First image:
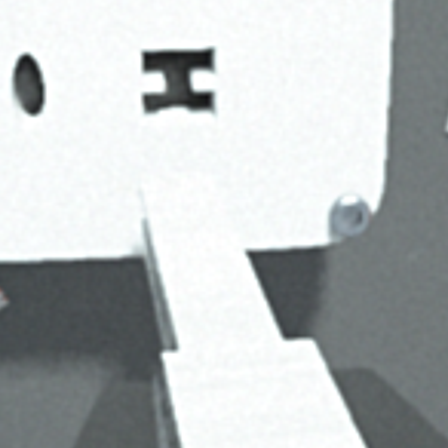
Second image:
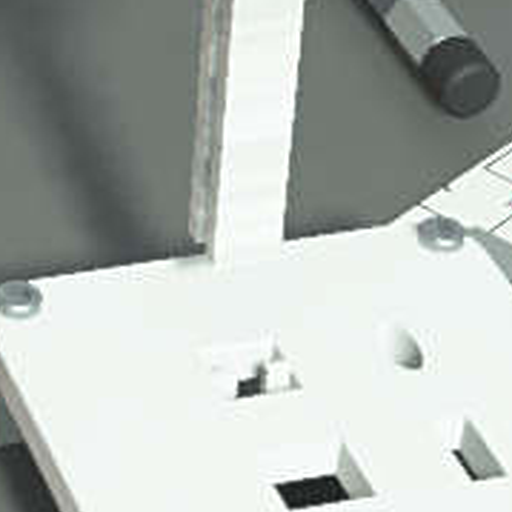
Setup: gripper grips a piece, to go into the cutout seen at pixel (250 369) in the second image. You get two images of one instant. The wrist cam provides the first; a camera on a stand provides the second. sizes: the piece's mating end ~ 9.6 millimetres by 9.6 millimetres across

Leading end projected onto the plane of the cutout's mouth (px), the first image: (168, 176)
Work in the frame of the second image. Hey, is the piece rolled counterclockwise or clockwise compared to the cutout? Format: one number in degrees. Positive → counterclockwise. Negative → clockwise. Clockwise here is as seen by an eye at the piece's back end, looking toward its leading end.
0
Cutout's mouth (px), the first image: (178, 85)
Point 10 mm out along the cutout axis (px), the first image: (185, 106)
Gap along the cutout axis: 10.9 mm
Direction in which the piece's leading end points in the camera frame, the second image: [0.01, 0.73, 0.69]
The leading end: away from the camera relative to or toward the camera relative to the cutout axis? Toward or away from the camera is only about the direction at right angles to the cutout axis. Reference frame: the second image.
Away
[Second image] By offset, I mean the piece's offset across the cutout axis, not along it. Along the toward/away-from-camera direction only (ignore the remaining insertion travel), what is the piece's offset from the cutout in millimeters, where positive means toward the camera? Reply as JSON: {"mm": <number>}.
{"mm": -13.4}
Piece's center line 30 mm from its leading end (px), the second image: (249, 54)
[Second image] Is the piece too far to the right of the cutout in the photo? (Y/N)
N
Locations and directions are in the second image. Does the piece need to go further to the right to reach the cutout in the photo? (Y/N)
Y
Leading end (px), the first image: (174, 205)
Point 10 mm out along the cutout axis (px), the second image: (258, 309)
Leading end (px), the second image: (233, 243)
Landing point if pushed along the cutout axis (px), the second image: (225, 307)
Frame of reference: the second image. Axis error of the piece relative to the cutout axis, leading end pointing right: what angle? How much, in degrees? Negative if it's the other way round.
2
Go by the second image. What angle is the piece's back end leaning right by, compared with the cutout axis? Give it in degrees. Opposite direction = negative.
-2
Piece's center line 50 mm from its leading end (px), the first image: (241, 419)
